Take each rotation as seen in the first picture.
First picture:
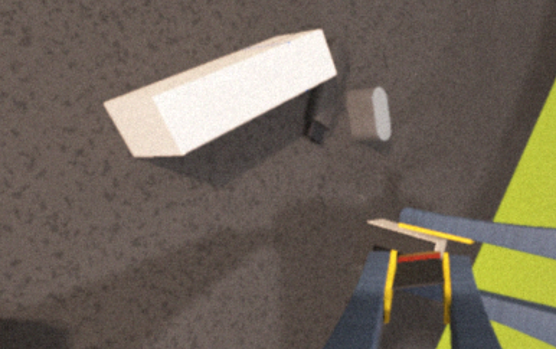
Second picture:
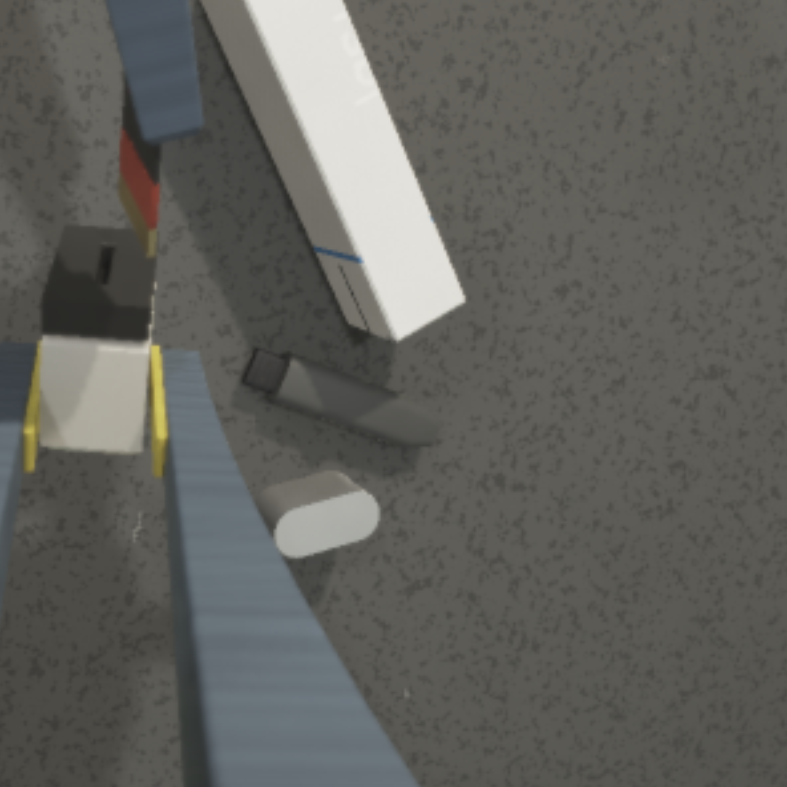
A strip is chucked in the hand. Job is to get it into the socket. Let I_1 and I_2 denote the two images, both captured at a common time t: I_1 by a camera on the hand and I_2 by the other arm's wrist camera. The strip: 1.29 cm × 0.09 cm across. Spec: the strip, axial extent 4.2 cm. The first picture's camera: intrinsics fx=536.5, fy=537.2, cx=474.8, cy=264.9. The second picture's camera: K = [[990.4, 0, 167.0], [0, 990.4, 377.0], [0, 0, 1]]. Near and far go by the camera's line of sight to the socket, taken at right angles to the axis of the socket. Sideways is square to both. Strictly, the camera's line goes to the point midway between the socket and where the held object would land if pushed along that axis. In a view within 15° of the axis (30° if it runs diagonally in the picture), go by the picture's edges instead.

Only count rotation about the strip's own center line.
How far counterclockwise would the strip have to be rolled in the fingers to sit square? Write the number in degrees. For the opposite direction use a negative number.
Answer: -9
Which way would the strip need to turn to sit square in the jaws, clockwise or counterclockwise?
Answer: clockwise
